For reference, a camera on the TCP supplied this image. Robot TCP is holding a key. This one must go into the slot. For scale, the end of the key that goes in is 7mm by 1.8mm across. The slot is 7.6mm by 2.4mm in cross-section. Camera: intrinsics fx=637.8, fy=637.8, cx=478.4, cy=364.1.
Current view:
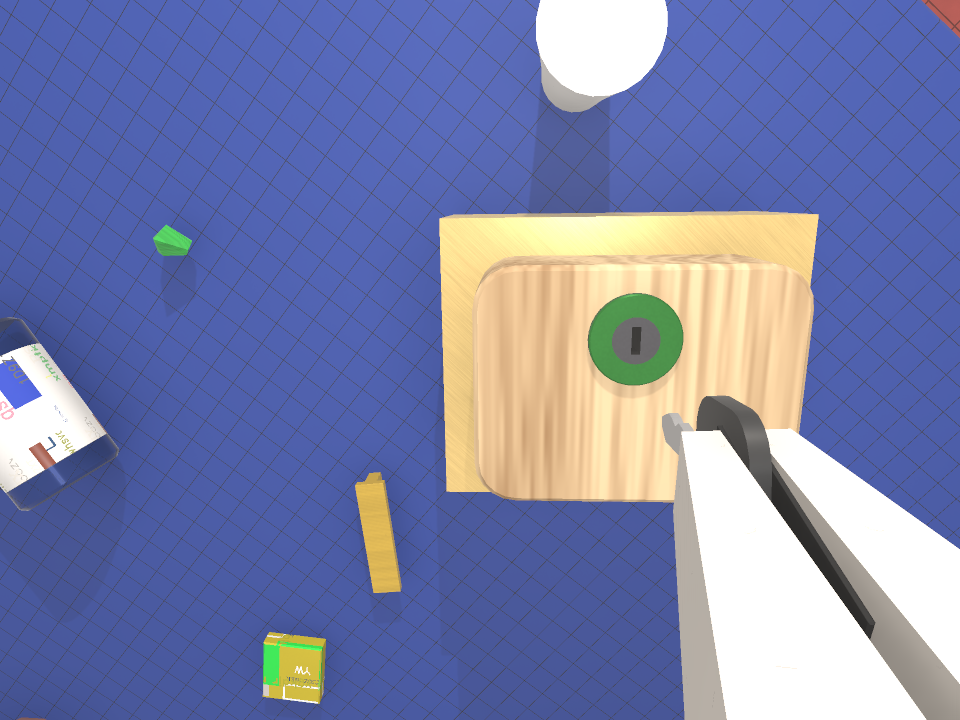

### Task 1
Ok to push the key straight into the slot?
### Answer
No. Swing the key's back end 6° down in the image, pivoting on its tip. Move the key 1.3 mm right and 7.5 mm up in the image. Then slide it straight in.
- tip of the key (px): (666, 421)
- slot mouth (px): (636, 341)
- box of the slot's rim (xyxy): [630, 327, 641, 354]
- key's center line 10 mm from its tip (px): (679, 433)
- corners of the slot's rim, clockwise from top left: (632, 327), (641, 327), (640, 354), (630, 354)
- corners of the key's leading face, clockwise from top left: (662, 416), (671, 416), (671, 426), (662, 426)
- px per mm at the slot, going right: 3.8
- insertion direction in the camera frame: [0.05, -0.25, 0.97]
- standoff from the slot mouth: 43.3 mm
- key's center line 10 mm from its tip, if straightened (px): (678, 438)
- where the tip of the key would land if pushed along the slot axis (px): (629, 367)
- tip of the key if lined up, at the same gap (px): (675, 386)
